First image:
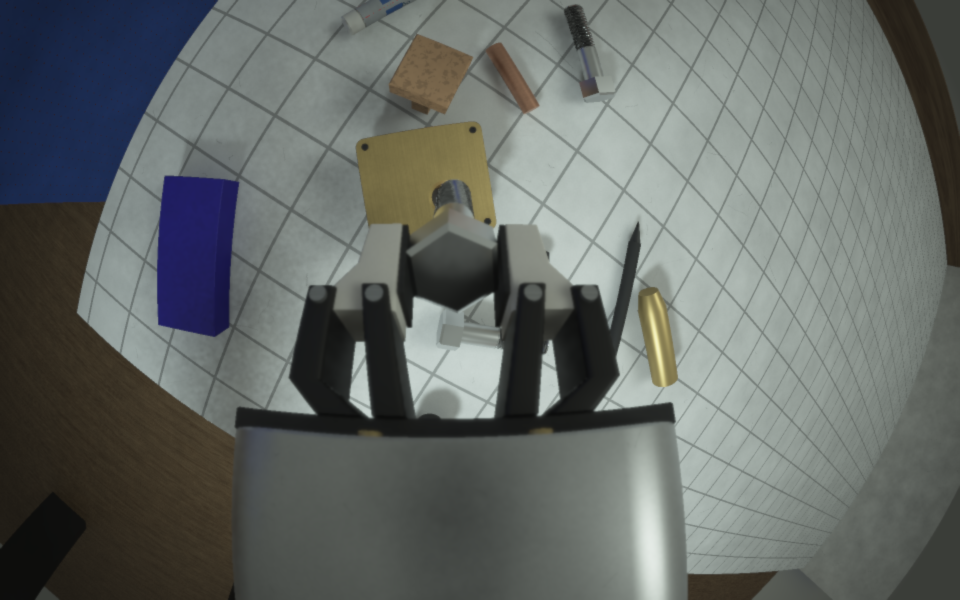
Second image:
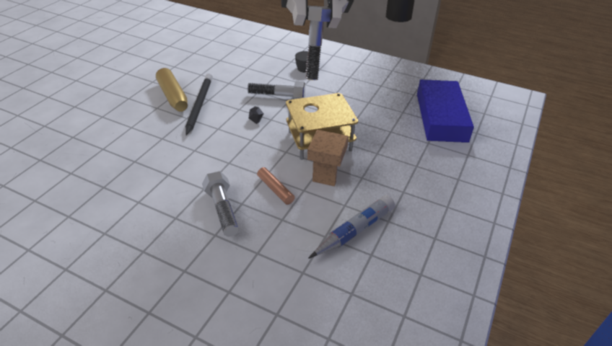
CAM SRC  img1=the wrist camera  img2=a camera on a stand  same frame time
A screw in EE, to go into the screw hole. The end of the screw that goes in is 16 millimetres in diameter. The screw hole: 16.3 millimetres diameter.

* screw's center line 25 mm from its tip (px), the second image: (313, 57)
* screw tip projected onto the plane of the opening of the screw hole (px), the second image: (311, 107)
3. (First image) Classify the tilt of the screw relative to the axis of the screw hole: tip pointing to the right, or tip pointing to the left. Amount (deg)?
6° right
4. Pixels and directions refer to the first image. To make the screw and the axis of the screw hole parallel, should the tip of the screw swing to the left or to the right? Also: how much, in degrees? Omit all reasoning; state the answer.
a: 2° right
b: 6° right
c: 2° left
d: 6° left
d
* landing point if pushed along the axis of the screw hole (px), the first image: (446, 198)
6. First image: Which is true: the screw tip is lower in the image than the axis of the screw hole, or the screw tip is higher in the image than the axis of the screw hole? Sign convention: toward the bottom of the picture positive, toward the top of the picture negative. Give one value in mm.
+1.0
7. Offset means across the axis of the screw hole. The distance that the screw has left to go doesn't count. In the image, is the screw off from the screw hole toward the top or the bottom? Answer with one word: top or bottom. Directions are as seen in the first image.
bottom
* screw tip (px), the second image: (311, 79)
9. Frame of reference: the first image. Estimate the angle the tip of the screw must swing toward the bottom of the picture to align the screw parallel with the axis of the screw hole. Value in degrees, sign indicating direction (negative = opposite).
+19
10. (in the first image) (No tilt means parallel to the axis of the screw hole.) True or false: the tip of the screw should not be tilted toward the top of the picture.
True
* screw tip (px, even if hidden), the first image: (454, 194)
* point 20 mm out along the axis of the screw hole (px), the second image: (311, 93)
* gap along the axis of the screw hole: 39.1 mm
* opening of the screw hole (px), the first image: (446, 197)
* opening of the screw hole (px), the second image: (311, 107)
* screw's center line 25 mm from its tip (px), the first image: (453, 211)
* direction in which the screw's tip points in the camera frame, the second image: [-0.09, 0.92, 0.38]
